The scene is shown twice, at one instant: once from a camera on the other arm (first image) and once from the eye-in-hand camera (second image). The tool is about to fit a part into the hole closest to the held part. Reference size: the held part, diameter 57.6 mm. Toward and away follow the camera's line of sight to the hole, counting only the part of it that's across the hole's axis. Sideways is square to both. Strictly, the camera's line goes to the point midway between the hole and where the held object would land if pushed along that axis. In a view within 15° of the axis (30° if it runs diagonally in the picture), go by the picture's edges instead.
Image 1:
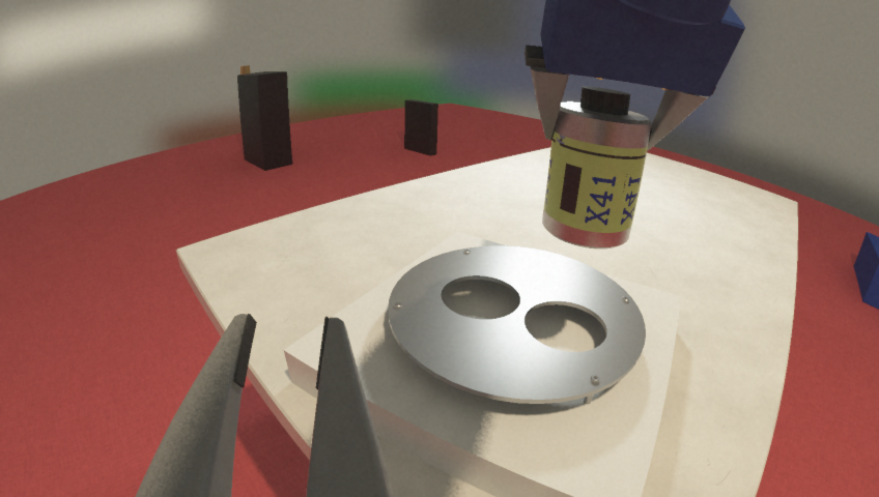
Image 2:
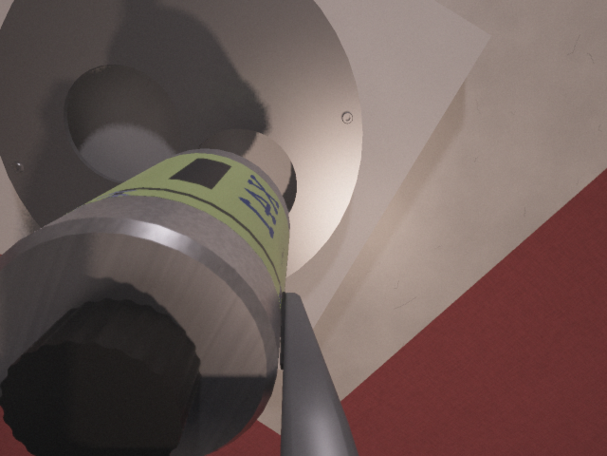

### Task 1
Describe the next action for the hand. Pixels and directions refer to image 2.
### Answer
Move the part 0.0024 m toward the bottom of the picture. Then push it straight in.
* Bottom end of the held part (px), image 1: (585, 229)
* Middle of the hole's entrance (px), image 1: (566, 324)
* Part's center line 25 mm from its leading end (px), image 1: (591, 192)
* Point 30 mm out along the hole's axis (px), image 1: (574, 288)
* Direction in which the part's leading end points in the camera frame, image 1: [-0.03, 0.89, 0.46]
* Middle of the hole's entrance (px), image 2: (241, 185)
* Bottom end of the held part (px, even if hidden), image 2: (213, 225)
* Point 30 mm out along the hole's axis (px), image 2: (232, 200)
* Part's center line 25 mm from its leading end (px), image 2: (196, 252)
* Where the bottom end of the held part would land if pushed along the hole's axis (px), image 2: (242, 181)
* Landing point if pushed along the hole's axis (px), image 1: (566, 322)

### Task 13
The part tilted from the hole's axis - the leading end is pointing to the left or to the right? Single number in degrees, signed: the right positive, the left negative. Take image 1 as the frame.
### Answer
-0.2
